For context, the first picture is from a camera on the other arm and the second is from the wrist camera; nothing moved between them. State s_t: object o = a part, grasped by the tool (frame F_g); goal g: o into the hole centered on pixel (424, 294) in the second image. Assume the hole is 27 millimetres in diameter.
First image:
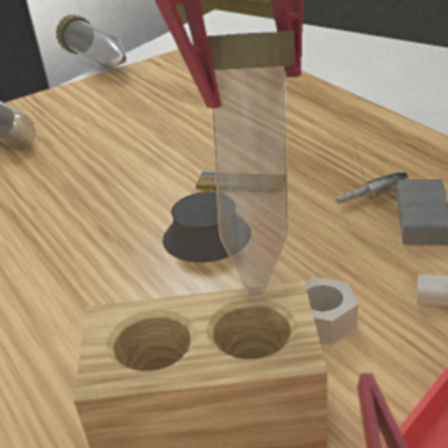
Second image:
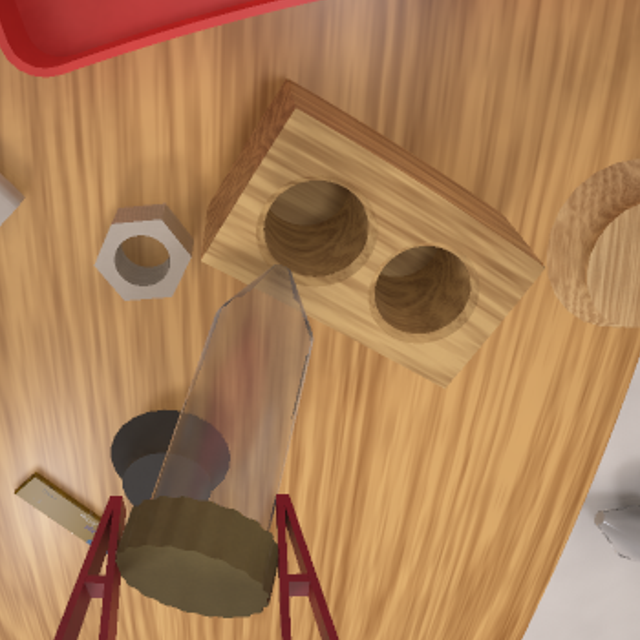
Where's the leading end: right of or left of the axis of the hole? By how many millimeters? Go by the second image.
Left, 35 mm
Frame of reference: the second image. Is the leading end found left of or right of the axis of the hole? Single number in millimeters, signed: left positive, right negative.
35
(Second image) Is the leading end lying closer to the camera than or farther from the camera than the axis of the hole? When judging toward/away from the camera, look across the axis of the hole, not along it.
Closer
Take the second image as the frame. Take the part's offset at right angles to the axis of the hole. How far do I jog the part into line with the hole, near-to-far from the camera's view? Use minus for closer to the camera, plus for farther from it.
+20 mm
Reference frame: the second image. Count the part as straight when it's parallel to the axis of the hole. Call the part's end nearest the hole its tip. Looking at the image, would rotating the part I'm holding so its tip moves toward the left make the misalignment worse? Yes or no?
No
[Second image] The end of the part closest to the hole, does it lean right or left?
It leans right.
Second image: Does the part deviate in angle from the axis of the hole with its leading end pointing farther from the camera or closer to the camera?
Closer
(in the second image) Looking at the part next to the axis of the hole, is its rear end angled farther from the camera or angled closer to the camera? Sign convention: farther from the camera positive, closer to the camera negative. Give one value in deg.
11
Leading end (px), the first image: (256, 292)
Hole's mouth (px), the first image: (151, 338)
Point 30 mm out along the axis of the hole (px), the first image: (136, 270)
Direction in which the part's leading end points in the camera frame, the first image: [0.05, 0.95, 0.32]
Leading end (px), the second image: (280, 273)
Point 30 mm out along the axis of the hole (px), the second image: (450, 353)
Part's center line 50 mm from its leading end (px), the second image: (235, 429)
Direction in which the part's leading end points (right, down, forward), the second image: [0.21, -0.77, 0.60]
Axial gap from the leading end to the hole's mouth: 4 mm
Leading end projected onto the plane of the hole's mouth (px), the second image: (279, 266)
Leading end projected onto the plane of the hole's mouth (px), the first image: (256, 302)
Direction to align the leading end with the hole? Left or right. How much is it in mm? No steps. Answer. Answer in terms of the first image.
Left, 38 mm
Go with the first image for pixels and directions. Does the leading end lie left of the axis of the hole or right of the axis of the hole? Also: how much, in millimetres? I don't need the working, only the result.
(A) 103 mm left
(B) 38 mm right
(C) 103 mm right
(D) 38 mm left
B
